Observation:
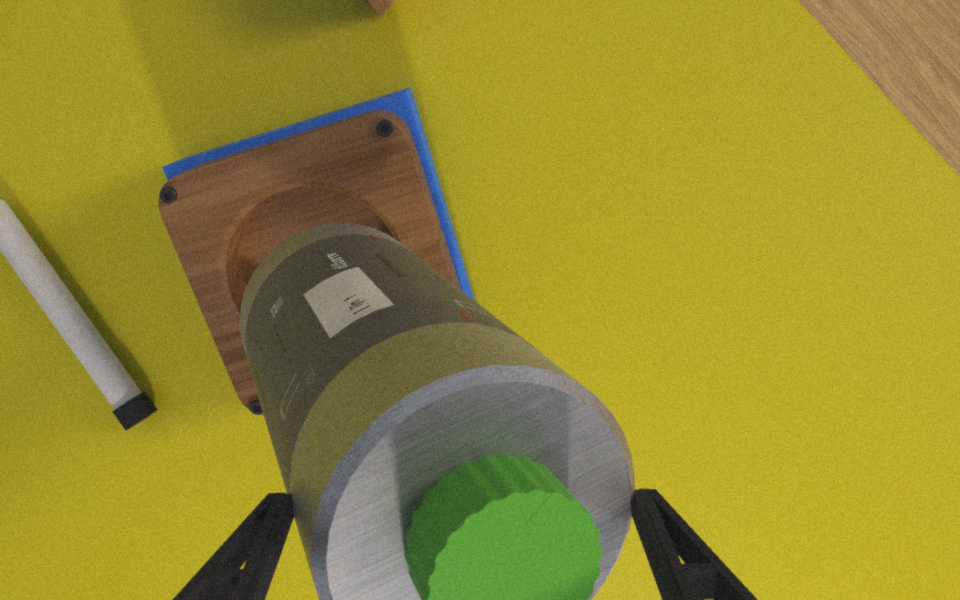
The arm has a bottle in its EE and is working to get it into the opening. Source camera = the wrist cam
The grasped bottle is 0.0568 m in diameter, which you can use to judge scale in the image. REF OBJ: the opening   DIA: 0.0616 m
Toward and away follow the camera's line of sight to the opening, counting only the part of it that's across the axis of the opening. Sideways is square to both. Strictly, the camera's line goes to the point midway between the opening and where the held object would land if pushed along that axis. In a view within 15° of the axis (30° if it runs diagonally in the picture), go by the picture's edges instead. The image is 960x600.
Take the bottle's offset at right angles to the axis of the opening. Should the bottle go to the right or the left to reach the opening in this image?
The left
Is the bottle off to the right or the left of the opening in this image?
The right
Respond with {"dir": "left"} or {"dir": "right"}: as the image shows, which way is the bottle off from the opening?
{"dir": "right"}
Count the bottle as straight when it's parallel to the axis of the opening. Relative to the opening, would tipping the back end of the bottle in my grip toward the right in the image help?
No
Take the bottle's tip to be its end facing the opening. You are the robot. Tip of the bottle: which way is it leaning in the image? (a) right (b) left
b
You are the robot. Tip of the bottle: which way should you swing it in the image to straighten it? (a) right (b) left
a
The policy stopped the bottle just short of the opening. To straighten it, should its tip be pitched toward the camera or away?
Its tip should be pitched toward the camera.
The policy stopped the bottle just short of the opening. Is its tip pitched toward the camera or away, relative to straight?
Its tip is pitched away from the camera.
